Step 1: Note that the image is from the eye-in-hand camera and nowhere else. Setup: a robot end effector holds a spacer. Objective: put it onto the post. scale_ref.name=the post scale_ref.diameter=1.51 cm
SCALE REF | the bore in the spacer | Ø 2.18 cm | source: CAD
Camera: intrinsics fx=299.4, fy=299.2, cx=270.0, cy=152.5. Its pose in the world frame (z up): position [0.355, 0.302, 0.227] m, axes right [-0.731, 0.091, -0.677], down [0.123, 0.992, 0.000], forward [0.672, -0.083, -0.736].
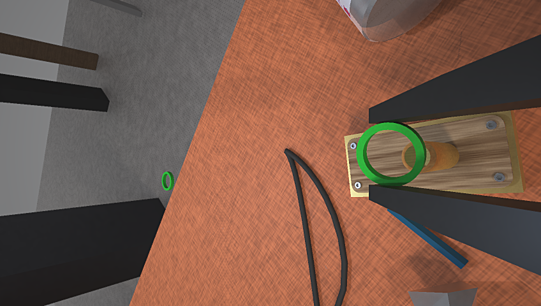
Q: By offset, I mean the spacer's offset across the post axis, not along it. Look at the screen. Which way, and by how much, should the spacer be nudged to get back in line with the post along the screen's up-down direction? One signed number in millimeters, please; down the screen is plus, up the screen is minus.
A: +1.8 mm
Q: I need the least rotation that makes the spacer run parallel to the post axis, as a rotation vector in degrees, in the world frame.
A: [12, 4, 0]
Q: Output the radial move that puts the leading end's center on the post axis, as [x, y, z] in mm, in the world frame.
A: [-6.5, 2.5, 0.0]
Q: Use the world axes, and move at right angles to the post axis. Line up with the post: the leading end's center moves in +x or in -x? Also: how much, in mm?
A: -x, 6.5 mm
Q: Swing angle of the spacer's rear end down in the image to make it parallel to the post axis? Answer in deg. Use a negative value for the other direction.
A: -11.5
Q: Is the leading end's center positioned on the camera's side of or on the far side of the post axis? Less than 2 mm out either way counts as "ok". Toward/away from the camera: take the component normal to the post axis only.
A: far side
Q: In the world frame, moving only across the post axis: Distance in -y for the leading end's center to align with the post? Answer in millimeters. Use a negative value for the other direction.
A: -2.5
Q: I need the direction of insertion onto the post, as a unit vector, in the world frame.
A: [0.00, 0.00, -1.00]
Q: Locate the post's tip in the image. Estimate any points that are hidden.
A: (417, 156)
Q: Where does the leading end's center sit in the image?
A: (391, 152)
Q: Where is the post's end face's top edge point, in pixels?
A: (416, 144)
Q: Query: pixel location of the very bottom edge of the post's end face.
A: (417, 168)
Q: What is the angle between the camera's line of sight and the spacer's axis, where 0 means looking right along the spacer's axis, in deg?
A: 18.9 degrees
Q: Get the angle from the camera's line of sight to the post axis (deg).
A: 16.5 degrees
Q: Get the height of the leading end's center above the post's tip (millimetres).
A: 12.8 mm
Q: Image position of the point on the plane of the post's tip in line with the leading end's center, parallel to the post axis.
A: (401, 152)
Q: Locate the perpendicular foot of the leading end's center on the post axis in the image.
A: (407, 157)
